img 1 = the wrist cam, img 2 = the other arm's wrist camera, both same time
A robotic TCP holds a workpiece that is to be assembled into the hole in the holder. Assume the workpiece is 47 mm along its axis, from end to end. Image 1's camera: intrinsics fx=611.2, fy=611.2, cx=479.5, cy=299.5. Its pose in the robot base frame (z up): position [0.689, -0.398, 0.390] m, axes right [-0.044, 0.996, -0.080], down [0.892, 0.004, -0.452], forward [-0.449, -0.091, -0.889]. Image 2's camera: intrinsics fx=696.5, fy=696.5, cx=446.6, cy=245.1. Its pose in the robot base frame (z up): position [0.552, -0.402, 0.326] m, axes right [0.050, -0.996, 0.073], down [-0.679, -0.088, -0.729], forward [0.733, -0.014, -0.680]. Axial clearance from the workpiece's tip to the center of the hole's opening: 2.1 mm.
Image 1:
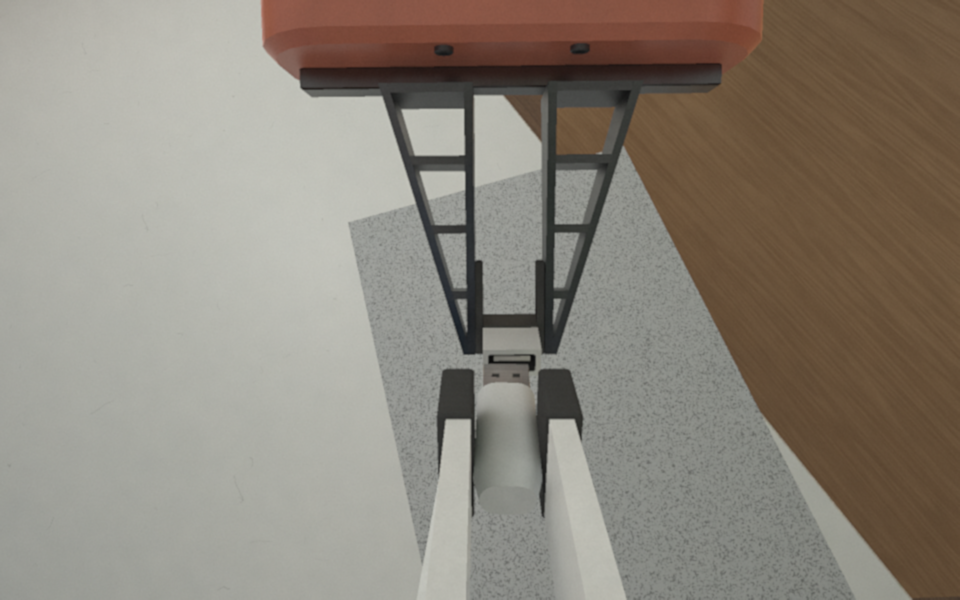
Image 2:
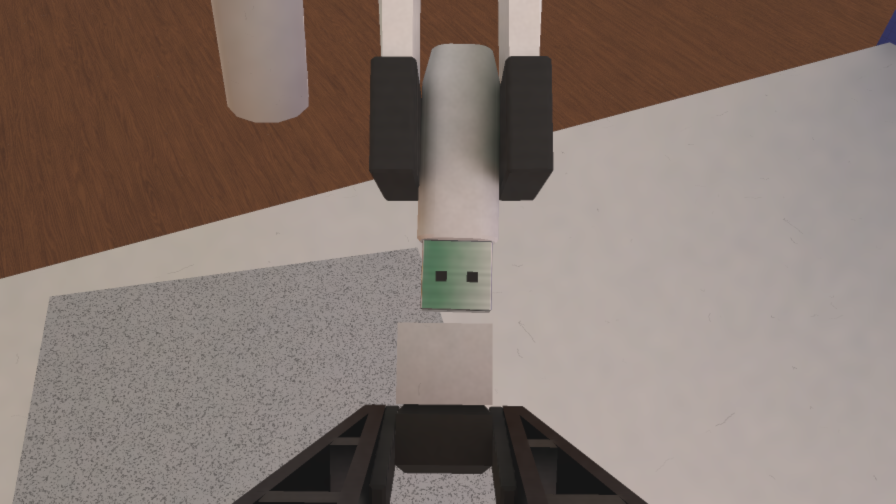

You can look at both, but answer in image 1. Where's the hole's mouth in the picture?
(511, 362)
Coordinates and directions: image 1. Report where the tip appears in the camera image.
(505, 370)
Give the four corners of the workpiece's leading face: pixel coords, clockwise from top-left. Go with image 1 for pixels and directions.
(482, 363), (528, 363), (527, 378), (482, 377)
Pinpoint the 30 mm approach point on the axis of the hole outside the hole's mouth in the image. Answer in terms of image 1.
(516, 429)
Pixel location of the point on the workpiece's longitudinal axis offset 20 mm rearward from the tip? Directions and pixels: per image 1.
(506, 416)
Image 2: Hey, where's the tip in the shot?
(455, 311)
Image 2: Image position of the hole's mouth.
(445, 323)
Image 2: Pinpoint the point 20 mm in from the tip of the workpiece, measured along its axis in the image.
(458, 197)
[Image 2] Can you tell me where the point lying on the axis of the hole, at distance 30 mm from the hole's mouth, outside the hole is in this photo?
(447, 150)
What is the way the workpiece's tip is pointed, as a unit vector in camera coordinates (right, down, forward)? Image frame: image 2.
[-0.03, 0.98, -0.17]
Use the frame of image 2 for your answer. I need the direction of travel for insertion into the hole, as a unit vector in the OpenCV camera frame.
[-0.01, 0.99, -0.14]
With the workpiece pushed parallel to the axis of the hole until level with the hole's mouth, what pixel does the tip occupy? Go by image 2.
(455, 323)
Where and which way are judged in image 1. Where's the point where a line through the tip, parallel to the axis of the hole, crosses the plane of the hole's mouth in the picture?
(505, 366)
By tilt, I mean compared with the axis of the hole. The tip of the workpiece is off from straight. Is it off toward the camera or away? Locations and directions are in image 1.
toward
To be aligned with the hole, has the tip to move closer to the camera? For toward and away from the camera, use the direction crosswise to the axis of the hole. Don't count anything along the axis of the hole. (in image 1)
yes
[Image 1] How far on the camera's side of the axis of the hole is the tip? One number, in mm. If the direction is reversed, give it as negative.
-1.1
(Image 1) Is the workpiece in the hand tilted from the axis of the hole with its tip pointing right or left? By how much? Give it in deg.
1° right
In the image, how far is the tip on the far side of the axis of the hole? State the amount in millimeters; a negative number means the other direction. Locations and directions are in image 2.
1.2
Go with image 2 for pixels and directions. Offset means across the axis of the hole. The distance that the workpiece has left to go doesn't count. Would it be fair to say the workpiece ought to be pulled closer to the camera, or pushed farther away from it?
pulled
